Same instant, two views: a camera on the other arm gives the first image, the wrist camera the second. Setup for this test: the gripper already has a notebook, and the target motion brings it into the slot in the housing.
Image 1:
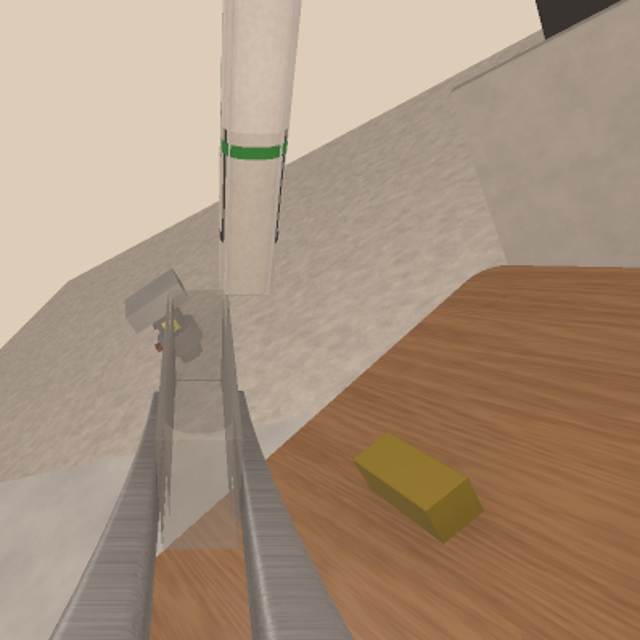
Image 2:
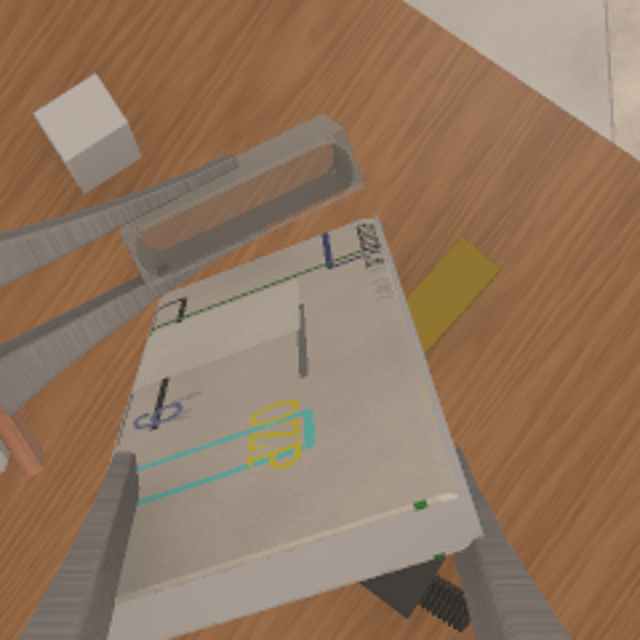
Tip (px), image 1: (242, 215)
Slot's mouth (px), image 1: (198, 348)
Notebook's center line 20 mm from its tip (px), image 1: (247, 110)
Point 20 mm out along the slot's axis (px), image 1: (197, 270)
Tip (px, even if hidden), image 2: (269, 273)
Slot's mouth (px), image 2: (243, 211)
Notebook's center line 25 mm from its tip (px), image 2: (268, 308)
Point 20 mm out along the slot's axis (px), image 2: (251, 228)
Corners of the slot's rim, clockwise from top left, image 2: (127, 237), (341, 135), (359, 185), (151, 284)
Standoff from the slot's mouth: 32 mm
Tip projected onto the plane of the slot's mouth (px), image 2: (255, 242)
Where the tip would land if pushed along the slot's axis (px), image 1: (237, 349)
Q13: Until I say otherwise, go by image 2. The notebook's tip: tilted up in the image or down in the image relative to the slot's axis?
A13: Up
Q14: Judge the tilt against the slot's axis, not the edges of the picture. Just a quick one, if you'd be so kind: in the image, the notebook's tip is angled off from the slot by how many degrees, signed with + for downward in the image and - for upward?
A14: -3°
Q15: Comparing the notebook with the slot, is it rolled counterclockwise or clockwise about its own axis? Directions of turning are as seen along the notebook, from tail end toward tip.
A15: Clockwise
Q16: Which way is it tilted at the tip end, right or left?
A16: right
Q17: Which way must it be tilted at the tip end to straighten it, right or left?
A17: left
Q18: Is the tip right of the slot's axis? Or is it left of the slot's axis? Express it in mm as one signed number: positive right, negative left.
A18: 3
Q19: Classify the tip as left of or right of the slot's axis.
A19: Right
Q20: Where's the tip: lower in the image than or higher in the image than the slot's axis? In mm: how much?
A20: 9 mm lower
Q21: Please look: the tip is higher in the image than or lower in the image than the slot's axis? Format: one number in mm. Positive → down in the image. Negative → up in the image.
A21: 9
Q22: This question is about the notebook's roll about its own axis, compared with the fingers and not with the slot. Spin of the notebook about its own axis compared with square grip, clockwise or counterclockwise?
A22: Counterclockwise
